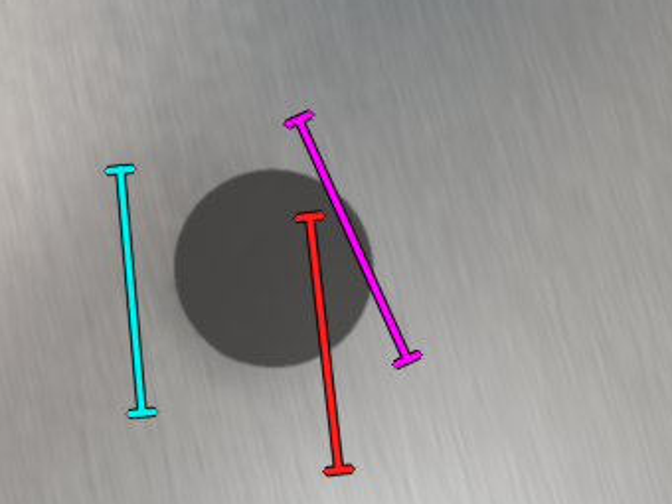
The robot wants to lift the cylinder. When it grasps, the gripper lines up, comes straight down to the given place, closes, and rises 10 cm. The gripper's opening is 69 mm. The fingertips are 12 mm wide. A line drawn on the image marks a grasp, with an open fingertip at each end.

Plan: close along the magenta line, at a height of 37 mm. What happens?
A finger catches its edge, and pushes it aside.
